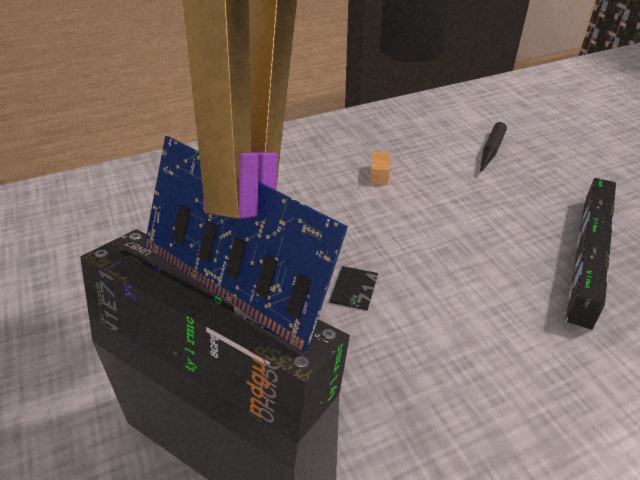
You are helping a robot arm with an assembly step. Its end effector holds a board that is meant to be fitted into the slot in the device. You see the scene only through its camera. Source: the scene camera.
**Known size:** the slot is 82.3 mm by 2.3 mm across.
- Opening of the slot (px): (198,290)
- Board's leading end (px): (218,294)
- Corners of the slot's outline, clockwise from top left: (120,252), (125,249), (289,335), (285,339)
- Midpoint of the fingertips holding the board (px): (240,212)
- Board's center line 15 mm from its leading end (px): (227,257)
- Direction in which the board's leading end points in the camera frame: [-0.28, 0.90, 0.34]
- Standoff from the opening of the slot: 0.0033 m
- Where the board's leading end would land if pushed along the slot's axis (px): (218,301)
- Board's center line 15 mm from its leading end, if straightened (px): (218,259)
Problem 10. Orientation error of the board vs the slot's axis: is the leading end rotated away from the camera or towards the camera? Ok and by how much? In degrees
9° towards
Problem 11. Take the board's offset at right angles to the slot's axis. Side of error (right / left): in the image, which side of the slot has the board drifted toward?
Right
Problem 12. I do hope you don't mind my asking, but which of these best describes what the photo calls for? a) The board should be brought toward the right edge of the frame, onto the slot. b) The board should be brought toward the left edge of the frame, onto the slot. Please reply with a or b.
b
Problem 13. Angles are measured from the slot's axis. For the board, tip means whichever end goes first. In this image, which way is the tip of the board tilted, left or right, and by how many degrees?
Left, 12 degrees
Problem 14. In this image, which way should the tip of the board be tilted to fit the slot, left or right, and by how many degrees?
Right, 12 degrees
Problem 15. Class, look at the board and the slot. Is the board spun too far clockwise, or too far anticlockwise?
clockwise
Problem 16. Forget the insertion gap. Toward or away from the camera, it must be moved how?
Away from the camera
